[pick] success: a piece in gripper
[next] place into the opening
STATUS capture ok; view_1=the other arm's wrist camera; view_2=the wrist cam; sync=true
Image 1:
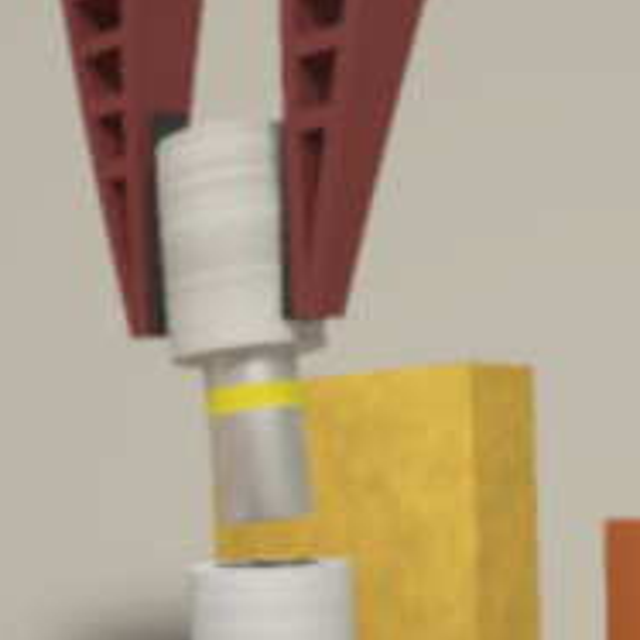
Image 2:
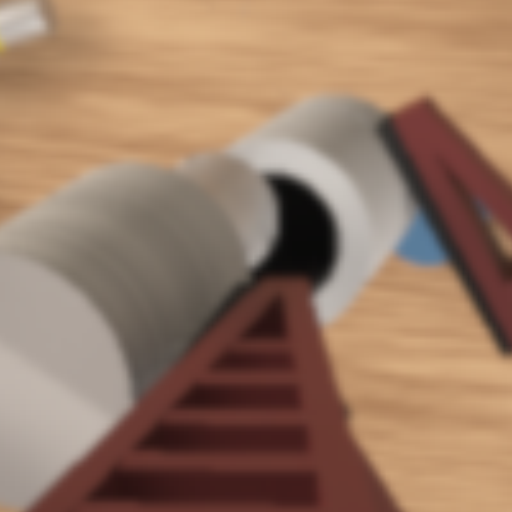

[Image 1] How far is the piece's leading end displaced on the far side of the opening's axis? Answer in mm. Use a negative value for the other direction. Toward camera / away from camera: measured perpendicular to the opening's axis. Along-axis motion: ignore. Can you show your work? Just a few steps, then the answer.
Image 1: tip at (267, 520), opening at (269, 563)
Image 2: tip at (219, 211), opening at (272, 239)
Let g be the gap along the axis, d the offset away from image 1's camera, and s the offset to the right in image 1
s ≈ -0.1 mm
In image 1 it looks 5.8 mm out along the axis: 1.0 g + 0.06 d = 5.8
In image 2 it looks -5.8 mm across the axis (down is positive): -1.0 d - 0.05 s = -5.8
Solving: g = 5.5 mm, d = 5.8 mm
Final answer: 5.8
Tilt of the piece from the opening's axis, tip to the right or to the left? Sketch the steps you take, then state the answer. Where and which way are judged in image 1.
Tip at (267, 520)
50 mm back along its center line: (233, 154)
If it were straight, that would be at (265, 152)
The difference has a component of 32.1 px to the left
At about 7.26 px/mm, that's 32.1 / 7.26 = 4.4 mm
Its back end leans asin(4.4 / 50) = 5° that way, so its tip points to the right
Final answer: right
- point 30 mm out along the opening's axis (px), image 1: (264, 330)
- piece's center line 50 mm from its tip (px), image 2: (14, 377)
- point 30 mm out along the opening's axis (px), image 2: (194, 311)
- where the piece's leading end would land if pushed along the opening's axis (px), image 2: (233, 201)
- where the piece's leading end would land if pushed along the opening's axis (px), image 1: (268, 561)
